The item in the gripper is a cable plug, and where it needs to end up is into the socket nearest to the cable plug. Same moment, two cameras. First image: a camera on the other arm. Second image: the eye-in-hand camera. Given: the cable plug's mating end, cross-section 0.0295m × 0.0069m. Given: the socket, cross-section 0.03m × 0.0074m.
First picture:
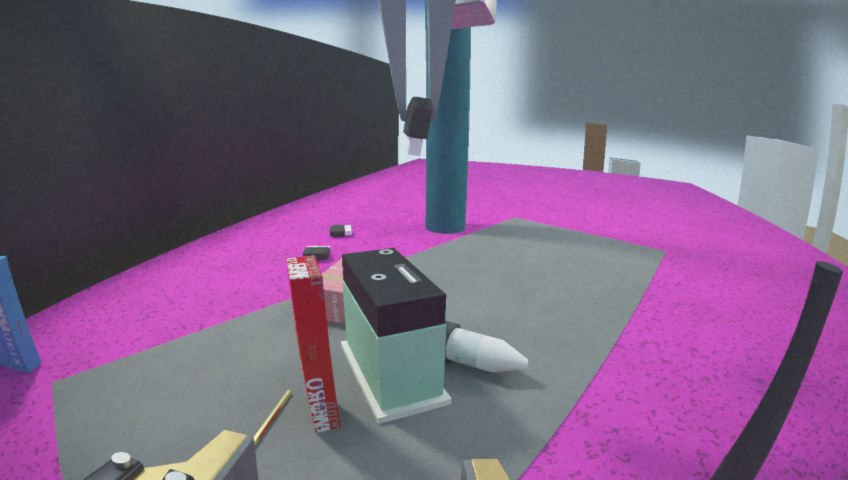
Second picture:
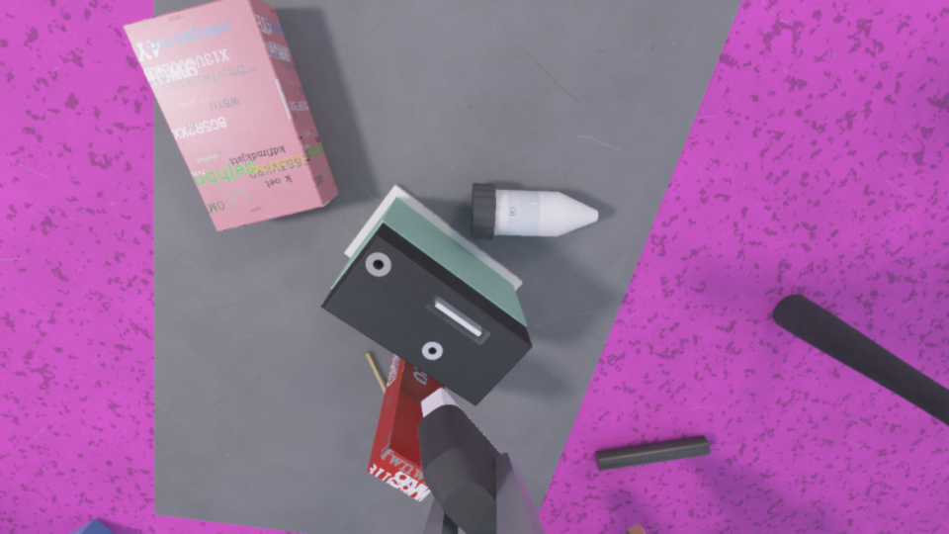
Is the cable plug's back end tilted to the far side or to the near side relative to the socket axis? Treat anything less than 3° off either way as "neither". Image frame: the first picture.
neither
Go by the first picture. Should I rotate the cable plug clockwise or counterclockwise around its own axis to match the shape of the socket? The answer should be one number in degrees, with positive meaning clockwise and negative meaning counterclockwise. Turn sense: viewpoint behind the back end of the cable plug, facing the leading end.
-17
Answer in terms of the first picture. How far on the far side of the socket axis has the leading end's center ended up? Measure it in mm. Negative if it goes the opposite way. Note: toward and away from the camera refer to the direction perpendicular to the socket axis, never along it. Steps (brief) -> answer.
The first picture: leading end at [411, 152], socket at [407, 272]
The second picture: leading end at [463, 429], socket at [458, 320]
Let g be the gap along the axis, d the offset away from the first picture's camera, and s the offset to the right in the first picture
s ≈ 2.0 mm
In the first picture it looks 68.5 mm out along the axis: 0.92 g + 0.38 d = 68.5
In the second picture it looks 29.4 mm out along the axis: 0.45 g - 0.79 d - 0.42 s = 29.4
Solving: g = 73.1 mm, d = 3.3 mm
So: 3.3
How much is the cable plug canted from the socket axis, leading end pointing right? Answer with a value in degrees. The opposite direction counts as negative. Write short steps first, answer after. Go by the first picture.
Leading end at [411, 152]
30 mm back along its center line: [420, 101]
If it were straight, that would be at [412, 100]
The difference has a component of 8.4 px right
At about 1.77 px/mm, that's 8.4 / 1.77 = 4.7 mm
Its back end leans asin(4.7 / 30) = 9° that way, so its leading end points left
So: -9
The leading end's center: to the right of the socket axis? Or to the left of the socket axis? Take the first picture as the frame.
right
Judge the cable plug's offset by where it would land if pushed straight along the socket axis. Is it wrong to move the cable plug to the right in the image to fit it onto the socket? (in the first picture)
Yes
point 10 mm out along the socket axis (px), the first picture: [407, 257]
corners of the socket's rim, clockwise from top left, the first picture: [393, 265], [404, 263], [422, 280], [411, 282]
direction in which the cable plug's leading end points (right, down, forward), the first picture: [-0.18, 0.94, 0.31]
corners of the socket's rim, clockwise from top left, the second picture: [435, 294], [491, 333], [480, 345], [425, 307]
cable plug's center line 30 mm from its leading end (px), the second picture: [488, 519]
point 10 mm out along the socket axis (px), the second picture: [459, 332]
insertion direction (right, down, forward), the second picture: [-0.05, -0.36, 0.93]
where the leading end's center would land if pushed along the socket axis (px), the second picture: [458, 312]
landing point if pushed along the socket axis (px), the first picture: [410, 270]
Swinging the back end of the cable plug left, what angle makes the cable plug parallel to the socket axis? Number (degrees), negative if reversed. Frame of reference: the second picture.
8
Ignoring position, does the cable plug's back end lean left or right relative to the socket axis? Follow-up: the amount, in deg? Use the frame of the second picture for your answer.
right, 8°
